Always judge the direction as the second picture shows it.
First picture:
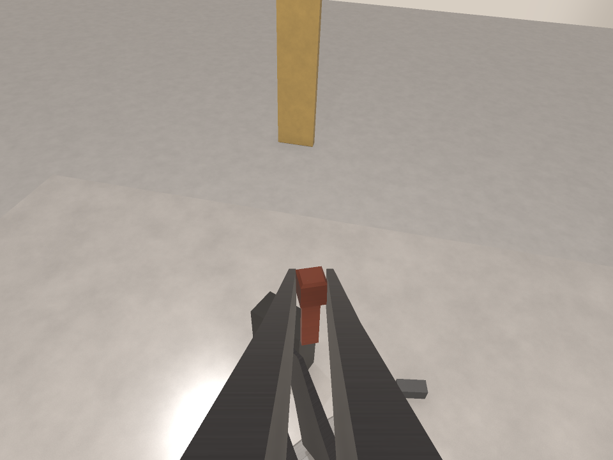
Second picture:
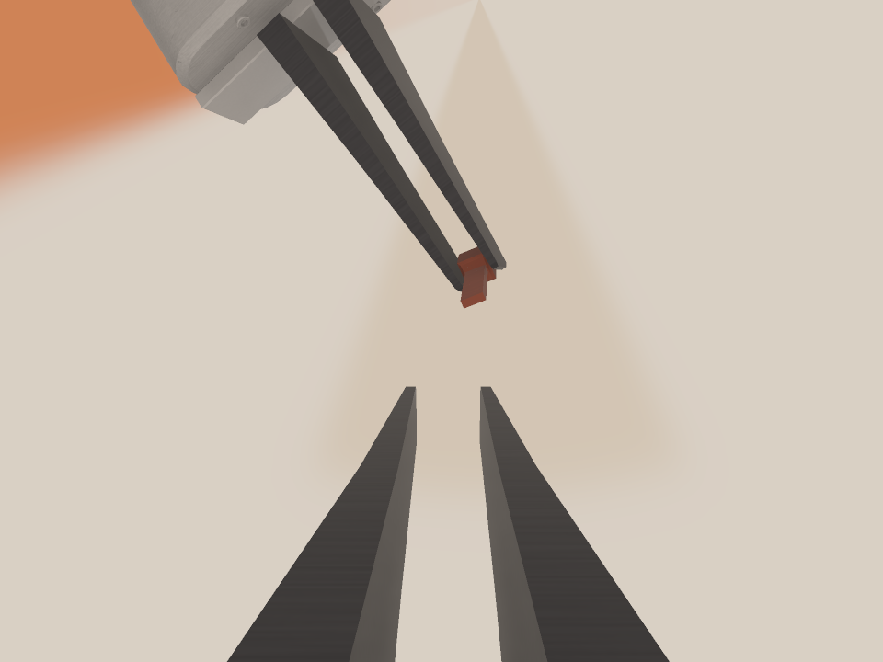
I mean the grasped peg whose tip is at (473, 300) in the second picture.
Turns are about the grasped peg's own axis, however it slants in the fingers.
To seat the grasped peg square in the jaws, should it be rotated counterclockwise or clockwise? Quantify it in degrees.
counterclockwise, 13°
